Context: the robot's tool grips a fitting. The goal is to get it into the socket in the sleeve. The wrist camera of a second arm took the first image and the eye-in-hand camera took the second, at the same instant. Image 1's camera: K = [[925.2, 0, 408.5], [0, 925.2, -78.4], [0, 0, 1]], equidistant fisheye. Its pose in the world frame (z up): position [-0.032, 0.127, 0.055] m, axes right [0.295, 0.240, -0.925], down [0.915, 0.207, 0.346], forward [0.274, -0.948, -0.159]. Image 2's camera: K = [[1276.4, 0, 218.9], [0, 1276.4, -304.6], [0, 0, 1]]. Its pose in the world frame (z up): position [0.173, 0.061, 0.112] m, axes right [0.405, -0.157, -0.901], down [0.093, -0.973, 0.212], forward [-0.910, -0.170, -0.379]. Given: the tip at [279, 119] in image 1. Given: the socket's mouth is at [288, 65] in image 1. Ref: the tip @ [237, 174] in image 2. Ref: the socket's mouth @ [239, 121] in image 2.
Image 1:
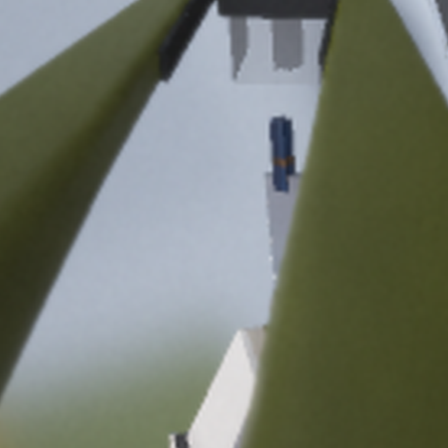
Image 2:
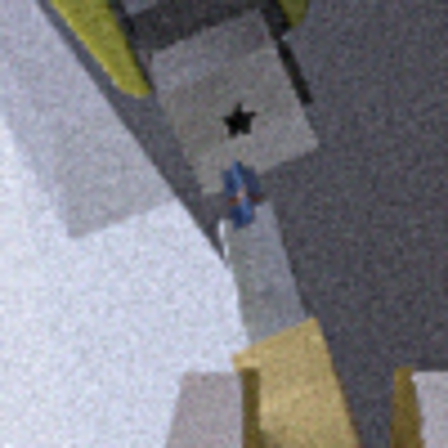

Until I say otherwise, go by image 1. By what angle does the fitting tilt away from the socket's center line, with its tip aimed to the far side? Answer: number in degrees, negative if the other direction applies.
5
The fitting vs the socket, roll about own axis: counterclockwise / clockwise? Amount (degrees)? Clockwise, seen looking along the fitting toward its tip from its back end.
Hard to tell from this view: probably between 7 degrees clockwise and 29 degrees counterclockwise. I'd look again from closer, or from another side.
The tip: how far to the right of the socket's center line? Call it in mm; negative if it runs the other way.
-2.0
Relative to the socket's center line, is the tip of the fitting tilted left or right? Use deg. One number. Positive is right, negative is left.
0
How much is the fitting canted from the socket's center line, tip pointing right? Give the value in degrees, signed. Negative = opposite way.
0
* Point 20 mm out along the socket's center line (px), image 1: [293, 166]
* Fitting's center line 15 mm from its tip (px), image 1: [285, 194]
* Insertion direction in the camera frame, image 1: [0.00, -0.97, -0.25]
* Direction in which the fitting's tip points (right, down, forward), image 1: [-0.02, -0.98, -0.17]
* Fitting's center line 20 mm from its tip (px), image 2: [260, 263]
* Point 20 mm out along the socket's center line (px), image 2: [263, 210]
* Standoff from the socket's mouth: 10.5 mm
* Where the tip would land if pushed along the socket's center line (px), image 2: [225, 130]
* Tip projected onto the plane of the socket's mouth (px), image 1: [276, 64]
